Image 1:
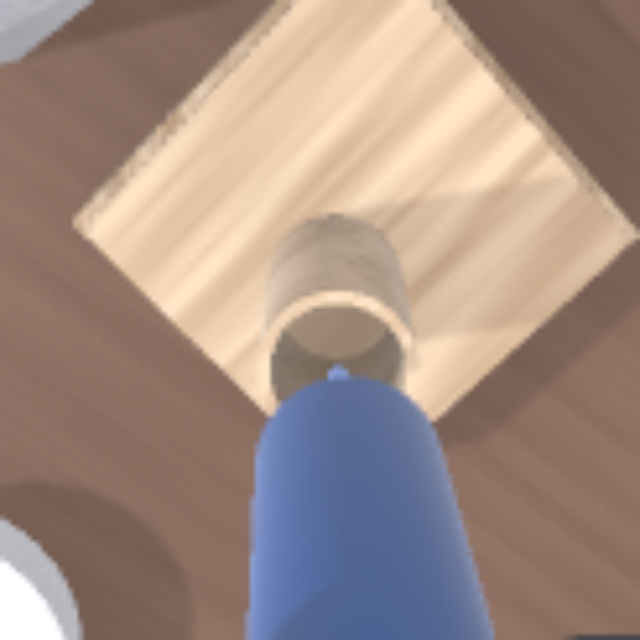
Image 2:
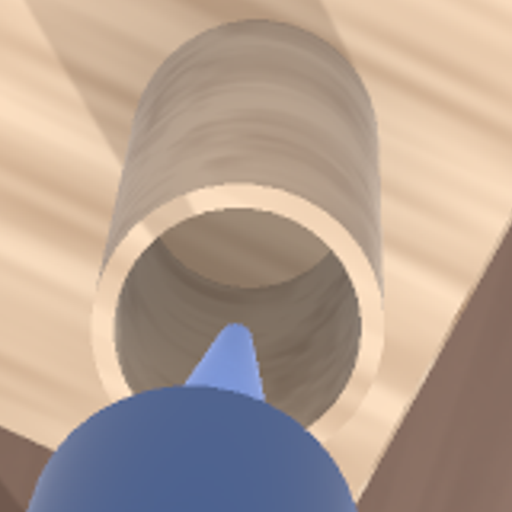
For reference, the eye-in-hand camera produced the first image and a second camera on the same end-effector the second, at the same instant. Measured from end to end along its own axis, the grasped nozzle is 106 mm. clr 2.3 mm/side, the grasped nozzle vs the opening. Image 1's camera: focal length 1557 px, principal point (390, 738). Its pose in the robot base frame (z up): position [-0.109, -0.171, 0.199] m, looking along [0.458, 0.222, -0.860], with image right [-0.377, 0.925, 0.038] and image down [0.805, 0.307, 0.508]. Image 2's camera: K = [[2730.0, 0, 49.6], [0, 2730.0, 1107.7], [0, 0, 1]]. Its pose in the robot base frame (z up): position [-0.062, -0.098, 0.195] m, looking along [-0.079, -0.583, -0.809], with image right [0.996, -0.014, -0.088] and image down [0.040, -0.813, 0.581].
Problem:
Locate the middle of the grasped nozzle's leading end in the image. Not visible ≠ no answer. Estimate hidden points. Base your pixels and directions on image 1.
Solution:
(338, 375)
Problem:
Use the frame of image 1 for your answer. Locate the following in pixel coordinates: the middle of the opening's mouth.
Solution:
(338, 372)
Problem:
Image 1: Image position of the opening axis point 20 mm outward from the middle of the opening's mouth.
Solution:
(340, 440)
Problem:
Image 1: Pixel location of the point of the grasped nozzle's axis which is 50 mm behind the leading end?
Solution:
(360, 568)
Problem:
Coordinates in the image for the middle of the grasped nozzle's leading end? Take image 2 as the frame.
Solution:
(235, 340)
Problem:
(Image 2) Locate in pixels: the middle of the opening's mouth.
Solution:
(237, 331)
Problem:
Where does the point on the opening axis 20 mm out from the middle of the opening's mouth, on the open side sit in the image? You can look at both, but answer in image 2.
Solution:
(223, 473)
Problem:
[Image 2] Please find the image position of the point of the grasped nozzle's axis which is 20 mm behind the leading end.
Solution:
(206, 479)
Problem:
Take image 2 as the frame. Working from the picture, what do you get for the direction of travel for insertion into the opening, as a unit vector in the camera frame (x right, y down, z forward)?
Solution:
[0.09, -0.58, 0.81]
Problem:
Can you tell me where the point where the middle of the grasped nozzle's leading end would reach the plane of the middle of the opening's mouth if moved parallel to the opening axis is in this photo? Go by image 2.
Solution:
(236, 332)
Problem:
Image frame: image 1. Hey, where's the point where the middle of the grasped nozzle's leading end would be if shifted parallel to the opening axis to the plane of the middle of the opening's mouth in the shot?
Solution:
(338, 371)
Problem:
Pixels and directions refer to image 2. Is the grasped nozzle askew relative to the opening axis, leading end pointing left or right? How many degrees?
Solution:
right, 2 degrees
